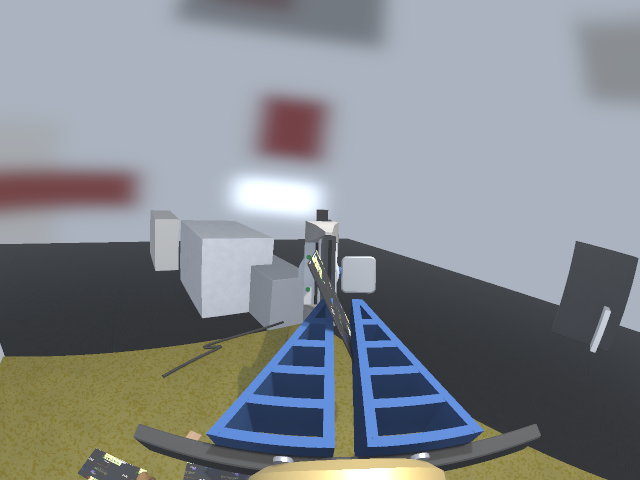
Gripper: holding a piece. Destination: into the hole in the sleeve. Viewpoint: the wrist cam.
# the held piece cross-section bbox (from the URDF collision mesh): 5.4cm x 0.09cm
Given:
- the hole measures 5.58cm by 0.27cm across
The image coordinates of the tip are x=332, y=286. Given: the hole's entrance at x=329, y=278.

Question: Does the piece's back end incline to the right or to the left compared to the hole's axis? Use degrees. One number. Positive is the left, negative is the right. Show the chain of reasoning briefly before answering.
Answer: Tip at x=332, y=286
50 mm back along its center line: x=334, y=304
If it were straight, that would be at x=342, y=294
The difference has a component of 7.9 px to the left
At about 1.97 px/mm, that's 7.9 / 1.97 = 4.0 mm
Its back end leans asin(4.0 / 50) = 5° that way, so its tip points to the right
Answer: 5
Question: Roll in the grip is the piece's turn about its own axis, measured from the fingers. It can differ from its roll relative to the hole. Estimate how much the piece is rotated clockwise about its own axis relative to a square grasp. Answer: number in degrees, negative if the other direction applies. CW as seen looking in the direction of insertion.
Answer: -26
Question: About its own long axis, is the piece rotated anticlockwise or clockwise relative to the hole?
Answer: Anticlockwise
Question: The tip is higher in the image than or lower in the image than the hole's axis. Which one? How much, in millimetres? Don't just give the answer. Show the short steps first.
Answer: Tip at x=332, y=286, hole at x=329, y=278
Gap along the axis ≈ 12.8 mm
Pushed straight in, it lands at x=330, y=285
Its miss has a component of 6.8 px toward the bottom of the picture
Scale that way ≈ 1.37 px/mm
Offset = 6.8 / 1.37 = 5.0 mm
Answer: 5.0 mm lower
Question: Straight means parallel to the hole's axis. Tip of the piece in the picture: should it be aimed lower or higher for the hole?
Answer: lower
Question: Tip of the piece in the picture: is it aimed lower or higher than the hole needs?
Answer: higher
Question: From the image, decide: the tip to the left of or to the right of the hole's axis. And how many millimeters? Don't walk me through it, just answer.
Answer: 0.8 mm right
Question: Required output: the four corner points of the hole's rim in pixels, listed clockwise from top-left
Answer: x=328, y=239, x=332, y=239, x=330, y=316, x=326, y=316
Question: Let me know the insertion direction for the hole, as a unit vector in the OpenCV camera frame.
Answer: [-0.06, 0.08, 0.99]
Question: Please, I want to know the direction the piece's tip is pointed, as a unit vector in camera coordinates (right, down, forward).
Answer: [0.02, -0.02, 1.00]
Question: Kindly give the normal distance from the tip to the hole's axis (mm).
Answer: 5.0
